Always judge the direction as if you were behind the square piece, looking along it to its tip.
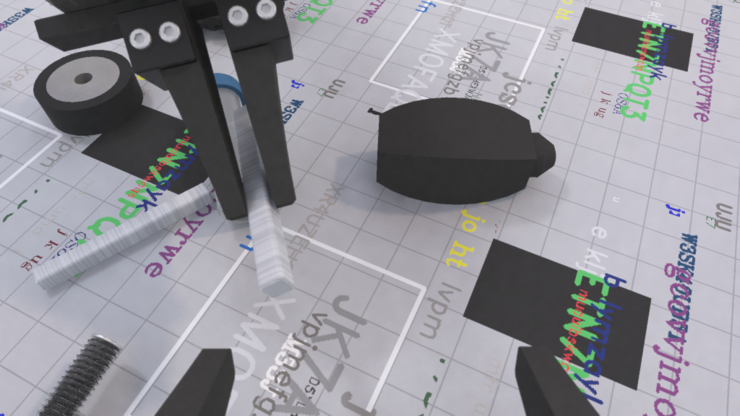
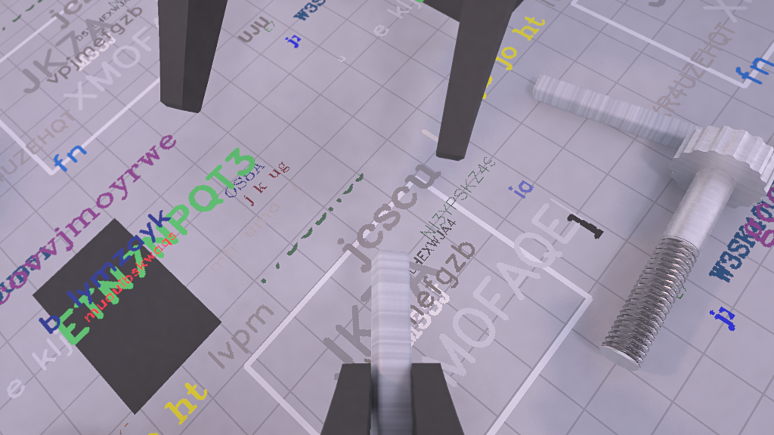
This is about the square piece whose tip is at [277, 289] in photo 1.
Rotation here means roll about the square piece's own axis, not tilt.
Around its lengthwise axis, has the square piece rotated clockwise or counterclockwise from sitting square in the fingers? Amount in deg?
Clockwise, 17°

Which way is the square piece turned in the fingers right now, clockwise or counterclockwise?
Clockwise
